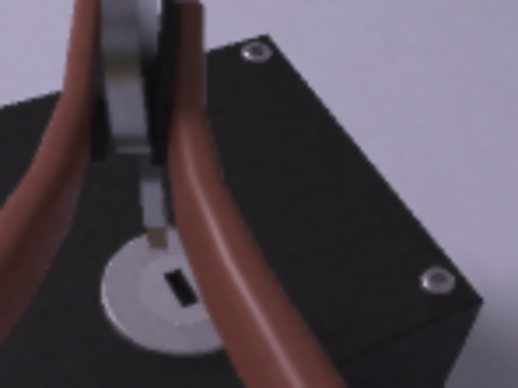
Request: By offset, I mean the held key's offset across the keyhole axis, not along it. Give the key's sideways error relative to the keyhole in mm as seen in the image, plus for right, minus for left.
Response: -3.6 mm

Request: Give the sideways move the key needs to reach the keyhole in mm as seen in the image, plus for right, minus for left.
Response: +3.6 mm

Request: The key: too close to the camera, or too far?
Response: Too far

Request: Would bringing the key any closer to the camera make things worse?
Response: No

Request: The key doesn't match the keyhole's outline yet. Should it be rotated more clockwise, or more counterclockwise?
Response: It should be rotated more counterclockwise.

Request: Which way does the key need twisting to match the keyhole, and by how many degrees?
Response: Counterclockwise, 28°

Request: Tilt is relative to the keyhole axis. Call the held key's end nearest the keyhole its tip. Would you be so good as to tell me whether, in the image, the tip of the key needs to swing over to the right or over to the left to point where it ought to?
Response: It needs to swing 7° over to the left.

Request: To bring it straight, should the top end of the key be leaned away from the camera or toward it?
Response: Lean it 4 degrees away from the camera.

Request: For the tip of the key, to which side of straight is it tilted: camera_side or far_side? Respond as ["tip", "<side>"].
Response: ["tip", "far_side"]
